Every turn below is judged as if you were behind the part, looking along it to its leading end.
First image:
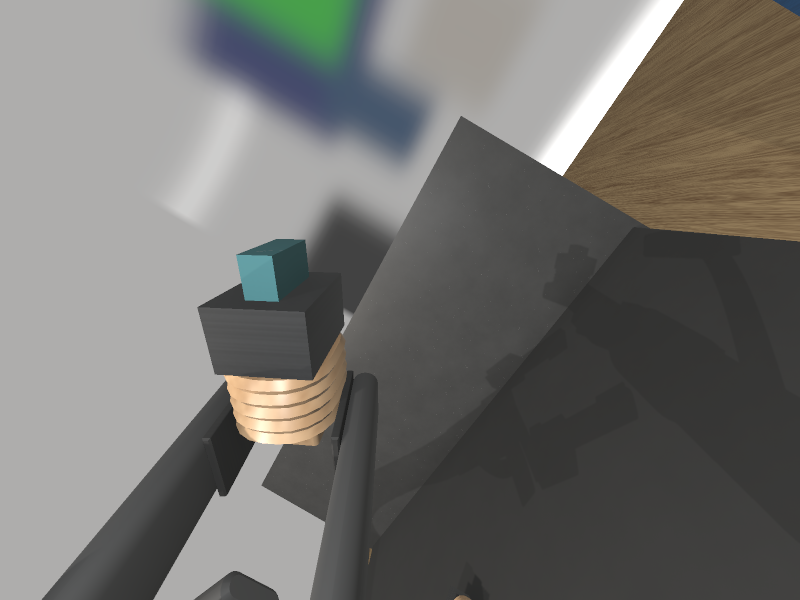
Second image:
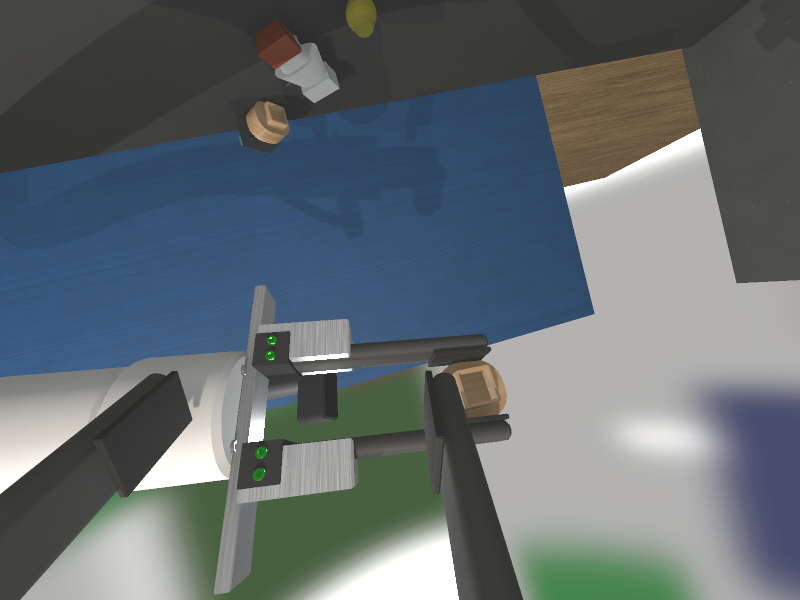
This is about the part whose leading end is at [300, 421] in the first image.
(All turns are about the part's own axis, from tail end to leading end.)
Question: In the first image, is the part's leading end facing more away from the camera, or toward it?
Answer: Away
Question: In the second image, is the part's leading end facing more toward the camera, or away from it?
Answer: Toward
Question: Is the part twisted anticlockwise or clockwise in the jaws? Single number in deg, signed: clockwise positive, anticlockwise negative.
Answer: 6
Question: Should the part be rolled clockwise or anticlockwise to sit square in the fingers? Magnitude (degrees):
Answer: Anticlockwise, 6°
